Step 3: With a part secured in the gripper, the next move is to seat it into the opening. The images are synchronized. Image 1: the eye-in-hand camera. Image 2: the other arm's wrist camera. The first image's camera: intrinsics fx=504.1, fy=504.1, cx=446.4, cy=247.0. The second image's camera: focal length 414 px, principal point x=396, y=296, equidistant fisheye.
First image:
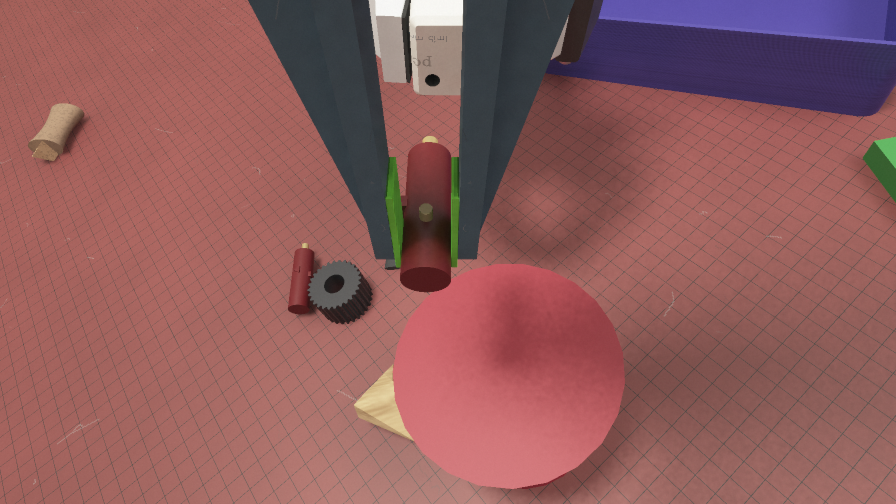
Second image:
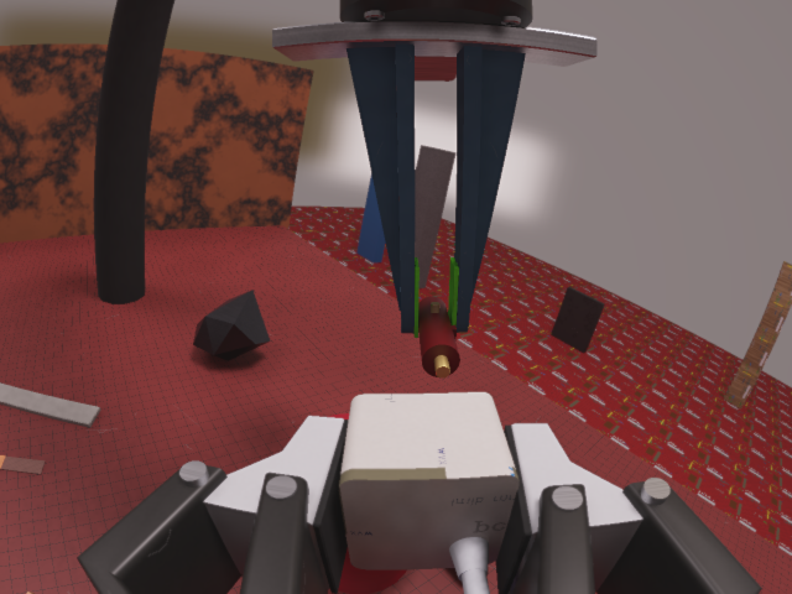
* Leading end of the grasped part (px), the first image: x=430, y=141
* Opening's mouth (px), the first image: x=432, y=80
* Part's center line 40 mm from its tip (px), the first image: x=425, y=276
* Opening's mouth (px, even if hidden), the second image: x=455, y=459
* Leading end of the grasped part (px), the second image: x=443, y=372
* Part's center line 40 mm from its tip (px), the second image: x=431, y=311
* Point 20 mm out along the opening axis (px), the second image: x=445, y=404
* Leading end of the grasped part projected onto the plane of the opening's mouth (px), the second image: x=456, y=446
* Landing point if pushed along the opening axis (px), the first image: x=432, y=68

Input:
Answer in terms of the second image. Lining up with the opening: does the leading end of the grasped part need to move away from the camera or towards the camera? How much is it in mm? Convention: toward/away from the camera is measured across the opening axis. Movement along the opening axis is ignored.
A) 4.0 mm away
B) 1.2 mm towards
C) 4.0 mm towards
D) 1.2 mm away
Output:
A
